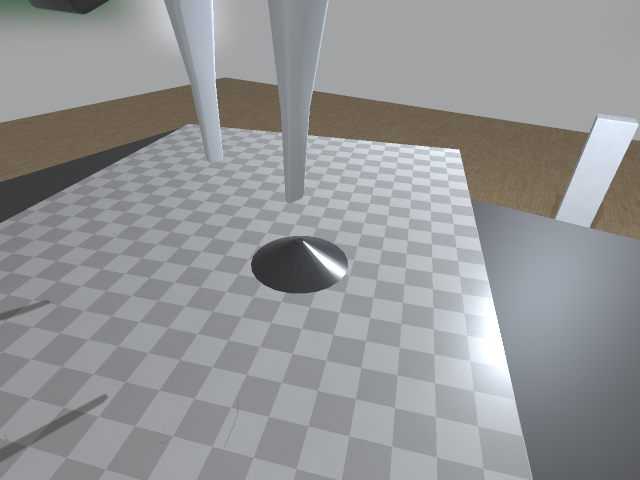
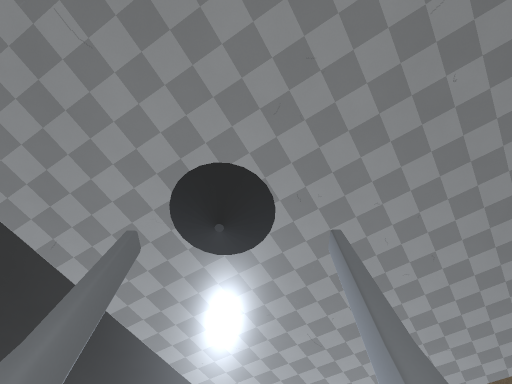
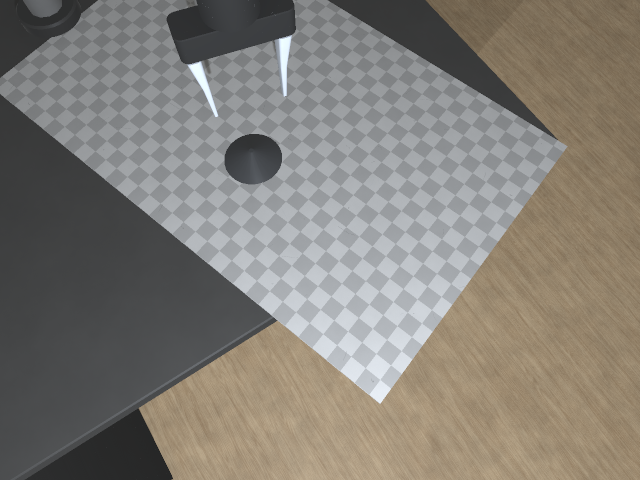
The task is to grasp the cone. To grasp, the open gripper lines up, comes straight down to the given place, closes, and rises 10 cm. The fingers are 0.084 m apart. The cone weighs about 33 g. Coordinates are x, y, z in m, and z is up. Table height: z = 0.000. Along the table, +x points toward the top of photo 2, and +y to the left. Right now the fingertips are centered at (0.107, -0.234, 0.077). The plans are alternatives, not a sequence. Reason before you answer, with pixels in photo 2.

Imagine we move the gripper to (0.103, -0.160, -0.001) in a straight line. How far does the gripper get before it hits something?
Path of the gripper's tip: (234, 239) to (137, 179)
Height above the table: 0.077 m to -0.001 m
After 0.094 m, a finger hits the cone at (212, 190).
Answer: About 0.094 m

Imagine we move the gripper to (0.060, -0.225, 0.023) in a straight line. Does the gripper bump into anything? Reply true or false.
Path of the gripper's tip: (234, 239) to (229, 250)
Height above the table: 0.077 m to 0.023 m
Nothing is in the way.
Answer: false

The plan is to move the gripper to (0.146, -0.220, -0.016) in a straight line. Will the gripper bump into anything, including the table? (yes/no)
Path of the gripper's tip: (234, 239) to (221, 114)
Height above the table: 0.077 m to -0.016 m
After 0.085 m, a finger hits the table at (288, 121).
Answer: yes
